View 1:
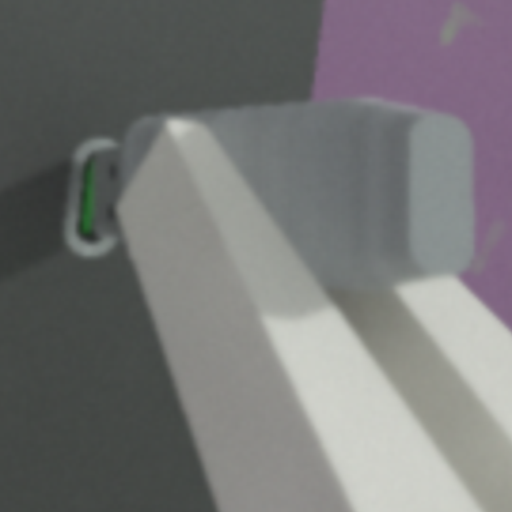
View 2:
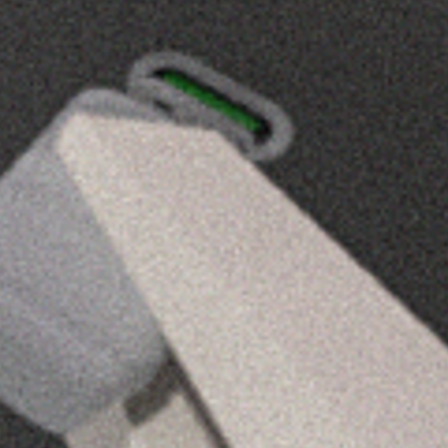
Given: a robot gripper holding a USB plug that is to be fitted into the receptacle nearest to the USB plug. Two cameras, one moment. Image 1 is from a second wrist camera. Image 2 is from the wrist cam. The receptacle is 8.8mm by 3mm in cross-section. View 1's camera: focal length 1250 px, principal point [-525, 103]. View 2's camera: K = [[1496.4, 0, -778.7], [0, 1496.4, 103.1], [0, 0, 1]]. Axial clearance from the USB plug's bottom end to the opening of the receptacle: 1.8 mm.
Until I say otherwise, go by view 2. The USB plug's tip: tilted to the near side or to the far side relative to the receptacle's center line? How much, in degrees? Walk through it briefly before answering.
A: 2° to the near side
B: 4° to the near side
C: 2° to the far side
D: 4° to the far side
Tip at [192, 114]
30 mm back along its center line: [42, 310]
If it were straight, that would be at [91, 346]
The difference has a component of 14.8 px to the near side
At about 13.61 px/mm, that's 14.8 / 13.61 = 1.1 mm
Its rear end leans asin(1.1 / 30) = 2° that way, so its tip points to the far side
Answer: C
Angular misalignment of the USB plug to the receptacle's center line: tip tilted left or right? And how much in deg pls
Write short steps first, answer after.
Tip at [192, 114]
30 mm back along its center line: [42, 310]
If it were straight, that would be at [91, 346]
The difference has a component of 59.3 px left
At about 19.59 px/mm, that's 59.3 / 19.59 = 3.0 mm
Its rear end leans asin(3.0 / 30) = 6° that way, so its tip points right
Answer: 6° right
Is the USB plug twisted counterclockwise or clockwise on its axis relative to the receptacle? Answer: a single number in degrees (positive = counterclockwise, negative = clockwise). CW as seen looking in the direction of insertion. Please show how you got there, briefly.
Across its tip, its midline runs from [136, 83] to [249, 147]
Matched to the receptacle, that would run from [138, 81] to [247, 150]
So it's rolled about 4° counterclockwise
Answer: 4
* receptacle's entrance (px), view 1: [95, 197]
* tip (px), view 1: [104, 192]
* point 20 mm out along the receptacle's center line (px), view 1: [237, 227]
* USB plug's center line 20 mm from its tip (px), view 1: [256, 193]
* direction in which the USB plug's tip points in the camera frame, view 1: [-0.06, 0.07, 1.00]
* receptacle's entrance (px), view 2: [208, 106]
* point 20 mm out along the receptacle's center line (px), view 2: [148, 248]
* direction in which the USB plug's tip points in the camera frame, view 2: [0.69, -0.38, 0.61]
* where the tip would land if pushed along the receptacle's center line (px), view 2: [197, 103]
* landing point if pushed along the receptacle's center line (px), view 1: [94, 190]
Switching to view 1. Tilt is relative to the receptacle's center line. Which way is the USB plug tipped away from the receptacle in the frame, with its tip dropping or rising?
dropping
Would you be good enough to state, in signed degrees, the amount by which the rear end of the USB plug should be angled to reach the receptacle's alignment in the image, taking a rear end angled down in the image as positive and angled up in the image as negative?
+6°
